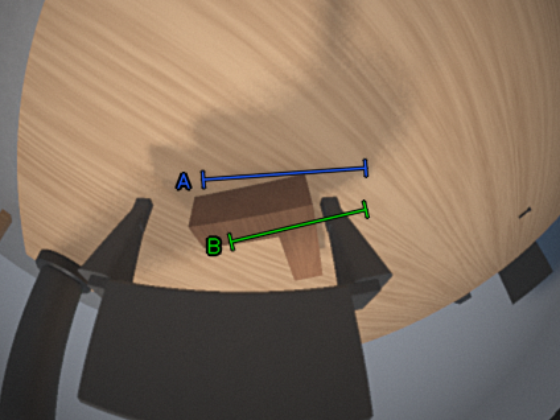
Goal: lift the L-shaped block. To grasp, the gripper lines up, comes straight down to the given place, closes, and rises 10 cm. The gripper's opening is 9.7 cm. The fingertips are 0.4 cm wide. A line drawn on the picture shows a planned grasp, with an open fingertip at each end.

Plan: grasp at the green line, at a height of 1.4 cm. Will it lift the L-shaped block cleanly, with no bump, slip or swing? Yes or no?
Yes
